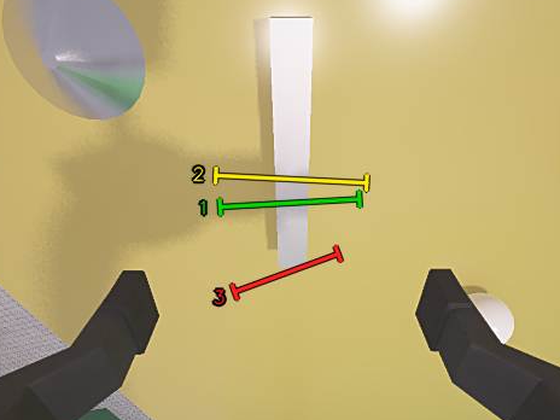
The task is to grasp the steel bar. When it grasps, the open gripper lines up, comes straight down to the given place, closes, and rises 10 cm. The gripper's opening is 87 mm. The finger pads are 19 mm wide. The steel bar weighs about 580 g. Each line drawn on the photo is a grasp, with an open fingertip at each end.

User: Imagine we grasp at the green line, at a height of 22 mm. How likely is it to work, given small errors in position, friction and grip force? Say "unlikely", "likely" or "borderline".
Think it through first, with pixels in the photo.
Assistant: Open fingertips: (220, 207) and (359, 199)
Way in: clear.
The fingers overlap it by 3 mm from their tips.
Width at the pads: 20 mm
Once gripped, the pads press on it head-on.
Weight: about 580 g
Center of mass: (291, 161), 23 mm horizontally from the middle of where it's gripped
The pads can hold that.
Answer: likely
